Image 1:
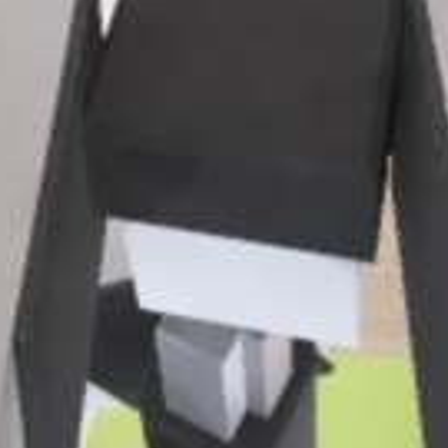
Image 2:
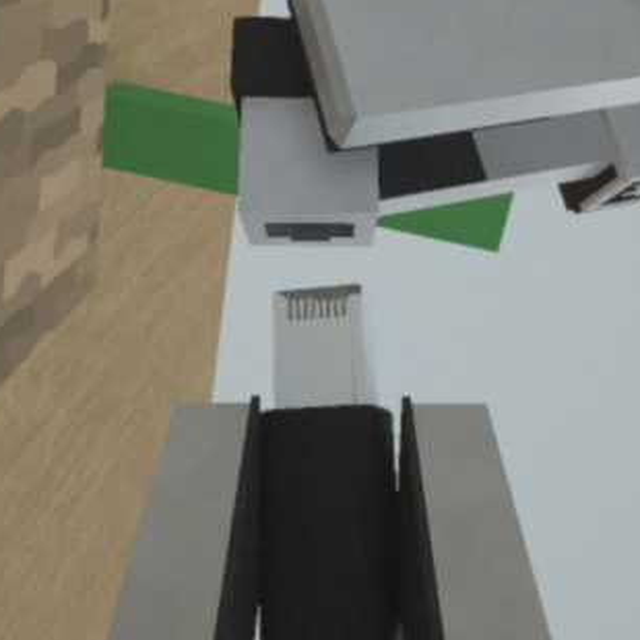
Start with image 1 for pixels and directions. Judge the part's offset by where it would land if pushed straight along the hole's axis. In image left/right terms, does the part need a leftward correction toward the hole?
No
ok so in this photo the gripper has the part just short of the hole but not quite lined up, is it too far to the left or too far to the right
too far to the left
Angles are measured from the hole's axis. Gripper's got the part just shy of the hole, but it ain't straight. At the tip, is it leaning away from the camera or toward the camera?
Away
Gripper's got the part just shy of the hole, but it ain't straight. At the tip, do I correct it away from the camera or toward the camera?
Toward
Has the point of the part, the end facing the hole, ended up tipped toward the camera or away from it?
Away from it
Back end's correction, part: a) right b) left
a
